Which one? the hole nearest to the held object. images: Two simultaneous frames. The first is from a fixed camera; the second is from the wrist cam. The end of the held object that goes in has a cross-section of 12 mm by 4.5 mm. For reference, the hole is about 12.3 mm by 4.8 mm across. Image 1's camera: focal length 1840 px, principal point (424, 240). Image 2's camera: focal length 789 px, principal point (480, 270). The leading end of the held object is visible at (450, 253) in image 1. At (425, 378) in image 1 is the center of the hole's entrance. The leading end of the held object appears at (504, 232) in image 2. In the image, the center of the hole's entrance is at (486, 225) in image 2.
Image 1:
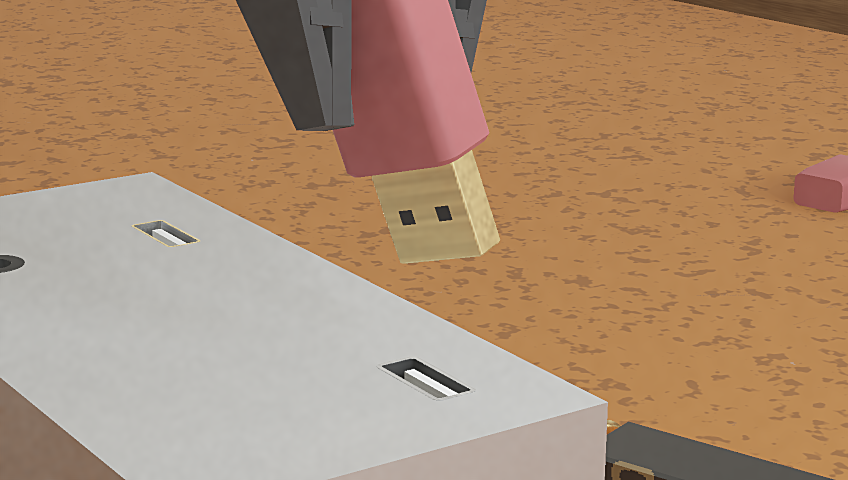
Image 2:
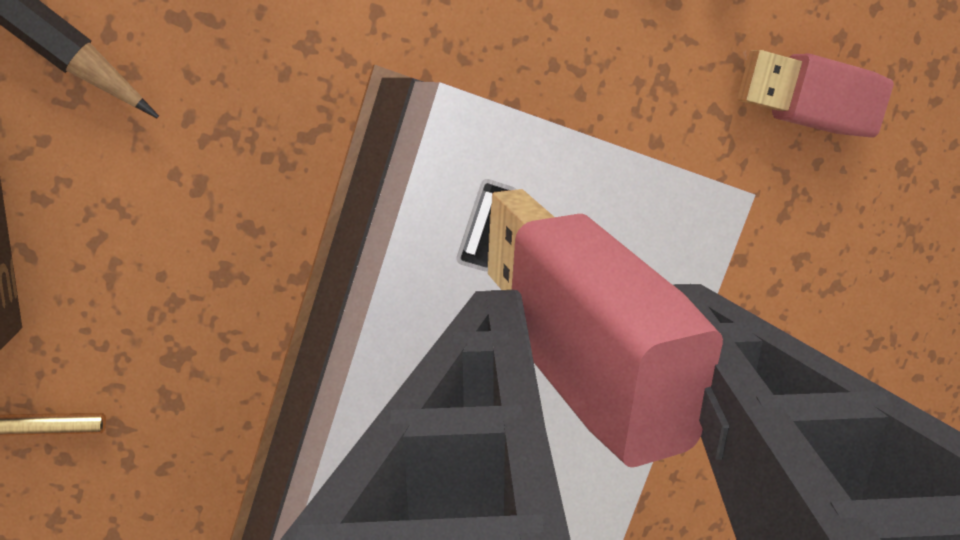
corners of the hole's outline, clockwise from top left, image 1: (380, 366), (413, 358), (472, 390), (438, 399)
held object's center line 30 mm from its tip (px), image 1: (370, 8)
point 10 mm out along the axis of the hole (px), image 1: (426, 298)
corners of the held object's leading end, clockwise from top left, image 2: (491, 192), (523, 187), (517, 269), (486, 274)
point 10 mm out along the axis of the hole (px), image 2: (505, 238)
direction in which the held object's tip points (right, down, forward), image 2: [-0.40, -0.47, 0.79]
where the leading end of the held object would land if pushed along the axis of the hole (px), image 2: (475, 212)
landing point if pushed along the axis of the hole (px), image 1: (448, 377)

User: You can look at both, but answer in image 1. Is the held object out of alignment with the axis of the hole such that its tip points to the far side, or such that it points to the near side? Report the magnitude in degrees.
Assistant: near side, 1 deg

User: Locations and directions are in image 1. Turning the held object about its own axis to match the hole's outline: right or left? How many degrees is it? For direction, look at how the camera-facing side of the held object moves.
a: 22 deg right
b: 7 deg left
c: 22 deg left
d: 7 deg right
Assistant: c

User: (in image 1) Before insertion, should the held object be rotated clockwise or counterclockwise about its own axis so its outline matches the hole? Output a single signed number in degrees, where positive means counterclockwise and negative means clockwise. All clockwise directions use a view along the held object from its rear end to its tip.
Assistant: -22

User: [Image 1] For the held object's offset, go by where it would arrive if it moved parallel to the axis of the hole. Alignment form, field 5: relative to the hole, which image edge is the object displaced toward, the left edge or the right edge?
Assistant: Right edge

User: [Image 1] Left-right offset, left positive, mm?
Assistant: -2.7 mm

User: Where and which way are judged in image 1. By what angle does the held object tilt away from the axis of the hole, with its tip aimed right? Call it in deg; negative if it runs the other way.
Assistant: 18

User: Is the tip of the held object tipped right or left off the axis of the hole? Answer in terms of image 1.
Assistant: right

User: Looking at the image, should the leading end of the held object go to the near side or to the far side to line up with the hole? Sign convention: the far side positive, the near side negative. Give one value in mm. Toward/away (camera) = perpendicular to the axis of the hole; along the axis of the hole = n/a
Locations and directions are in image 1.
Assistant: -0.2

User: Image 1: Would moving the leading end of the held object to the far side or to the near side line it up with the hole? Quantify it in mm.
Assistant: near side, 0.2 mm
